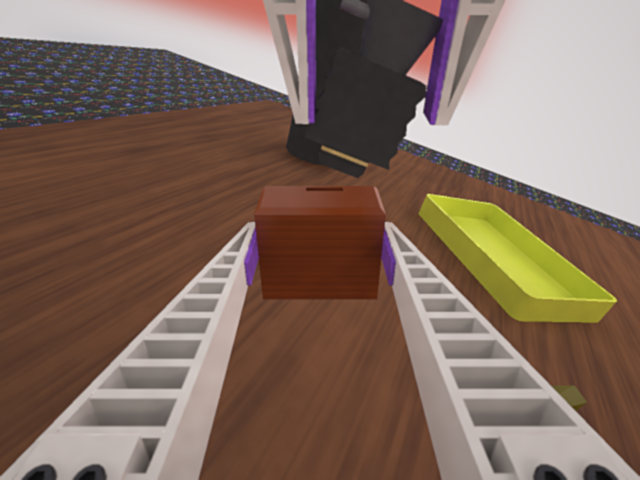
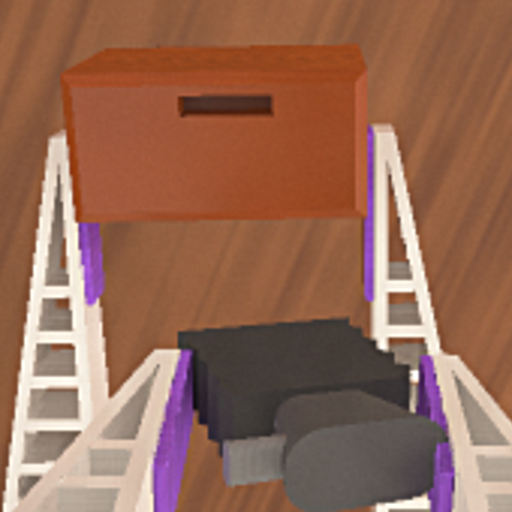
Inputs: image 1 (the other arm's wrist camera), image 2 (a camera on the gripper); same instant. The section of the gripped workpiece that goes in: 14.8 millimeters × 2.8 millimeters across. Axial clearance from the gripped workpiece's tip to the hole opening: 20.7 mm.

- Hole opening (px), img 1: (324, 189)
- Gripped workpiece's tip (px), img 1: (338, 169)
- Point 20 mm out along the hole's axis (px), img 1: (324, 141)
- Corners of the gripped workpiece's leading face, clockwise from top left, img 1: (319, 161), (357, 175), (357, 178), (319, 163)
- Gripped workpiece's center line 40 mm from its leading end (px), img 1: (396, 32)
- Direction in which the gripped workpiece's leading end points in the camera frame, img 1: [-0.35, 0.81, 0.48]
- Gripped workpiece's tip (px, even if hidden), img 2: (251, 340)
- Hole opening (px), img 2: (225, 105)
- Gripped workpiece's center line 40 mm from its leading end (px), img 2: (348, 443)
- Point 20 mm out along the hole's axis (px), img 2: (214, 126)
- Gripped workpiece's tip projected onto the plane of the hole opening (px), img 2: (258, 298)
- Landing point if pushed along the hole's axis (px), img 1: (337, 227)

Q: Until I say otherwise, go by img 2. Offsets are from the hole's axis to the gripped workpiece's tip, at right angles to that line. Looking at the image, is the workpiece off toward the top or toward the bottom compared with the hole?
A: It's off toward the bottom of the image.

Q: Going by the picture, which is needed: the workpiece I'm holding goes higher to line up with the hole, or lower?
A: higher

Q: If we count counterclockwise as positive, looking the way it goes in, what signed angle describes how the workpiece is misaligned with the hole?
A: -3°

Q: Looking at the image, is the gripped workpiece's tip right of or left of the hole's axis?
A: Right

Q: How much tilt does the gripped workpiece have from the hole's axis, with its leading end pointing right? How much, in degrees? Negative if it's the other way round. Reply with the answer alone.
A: -21

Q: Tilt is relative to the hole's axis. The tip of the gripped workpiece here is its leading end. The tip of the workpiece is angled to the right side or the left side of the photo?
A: It is angled to the left side.
